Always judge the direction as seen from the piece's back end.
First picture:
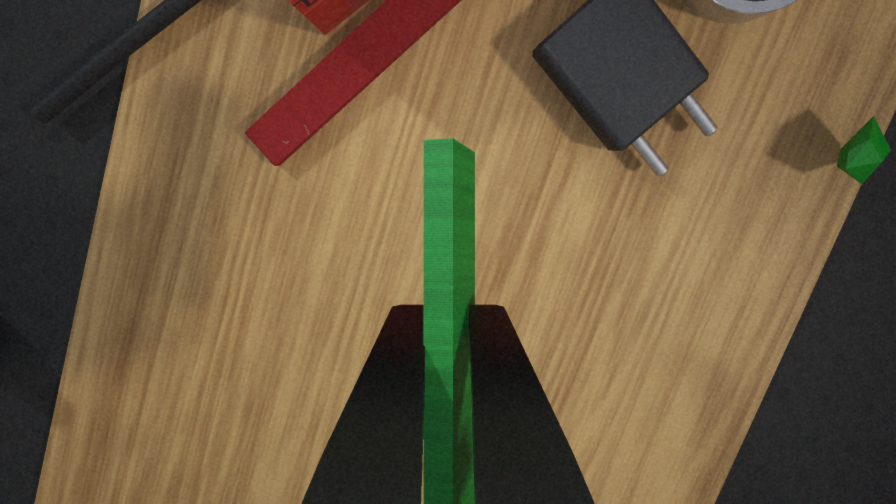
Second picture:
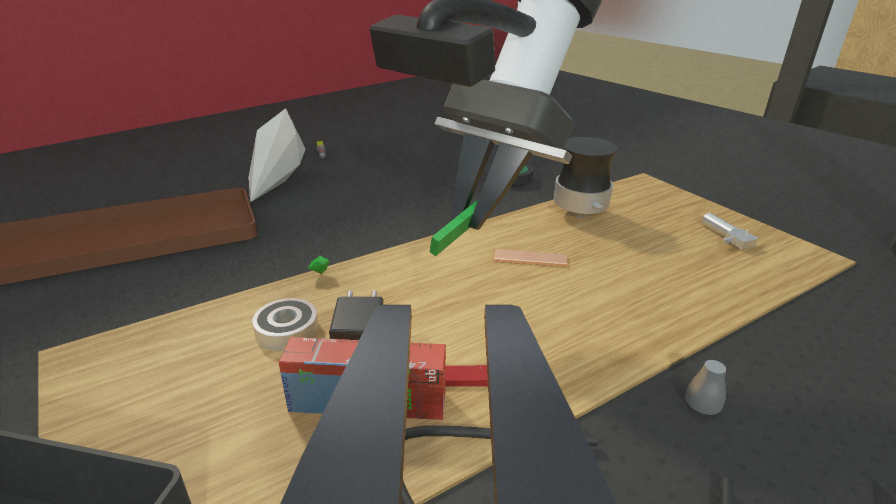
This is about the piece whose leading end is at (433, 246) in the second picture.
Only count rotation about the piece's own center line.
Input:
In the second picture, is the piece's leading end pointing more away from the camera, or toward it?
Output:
toward
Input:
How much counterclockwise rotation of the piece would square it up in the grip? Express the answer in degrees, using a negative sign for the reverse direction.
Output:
-18
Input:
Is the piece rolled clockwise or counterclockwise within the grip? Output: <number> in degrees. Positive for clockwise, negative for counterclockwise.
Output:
-18
